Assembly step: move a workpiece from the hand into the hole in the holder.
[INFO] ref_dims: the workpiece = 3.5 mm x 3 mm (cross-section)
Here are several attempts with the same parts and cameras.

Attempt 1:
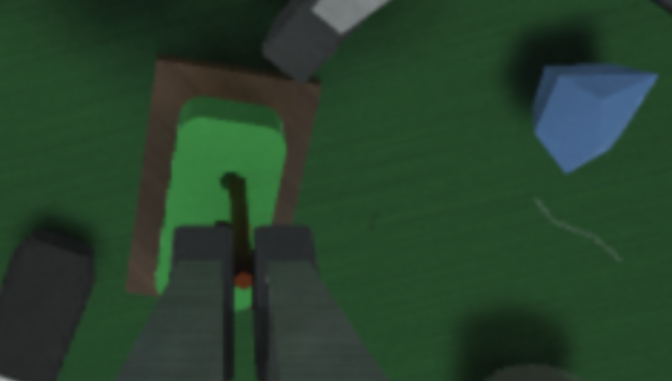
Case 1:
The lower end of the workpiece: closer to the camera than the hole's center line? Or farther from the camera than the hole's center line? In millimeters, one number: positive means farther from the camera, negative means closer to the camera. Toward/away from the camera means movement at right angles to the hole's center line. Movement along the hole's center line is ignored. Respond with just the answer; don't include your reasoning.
0.3
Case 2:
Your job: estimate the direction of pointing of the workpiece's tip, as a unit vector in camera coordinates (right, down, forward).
[-0.01, -0.48, 0.88]

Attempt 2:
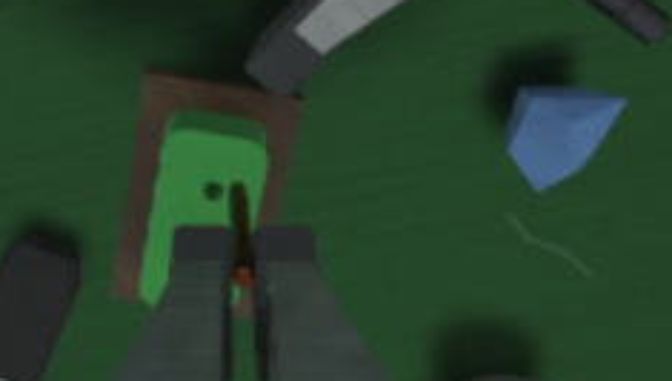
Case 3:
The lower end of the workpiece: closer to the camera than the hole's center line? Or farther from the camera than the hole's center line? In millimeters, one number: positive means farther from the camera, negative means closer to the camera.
-2.9
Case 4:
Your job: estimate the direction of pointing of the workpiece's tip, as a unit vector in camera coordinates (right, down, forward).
[-0.01, -0.44, 0.90]

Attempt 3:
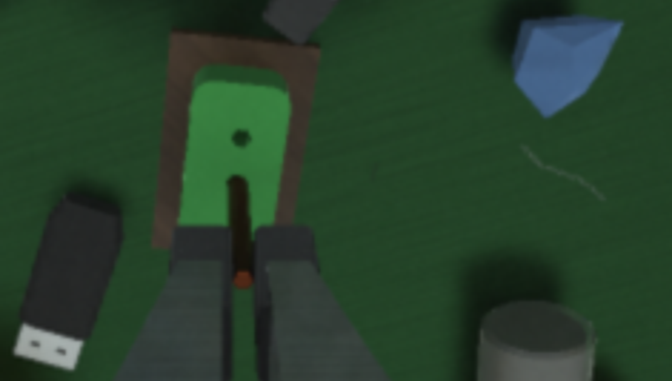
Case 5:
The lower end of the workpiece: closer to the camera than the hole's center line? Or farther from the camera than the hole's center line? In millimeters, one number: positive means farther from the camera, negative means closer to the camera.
-0.9
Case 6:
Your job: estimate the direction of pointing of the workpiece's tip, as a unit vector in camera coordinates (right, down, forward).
[0.00, -0.48, 0.88]
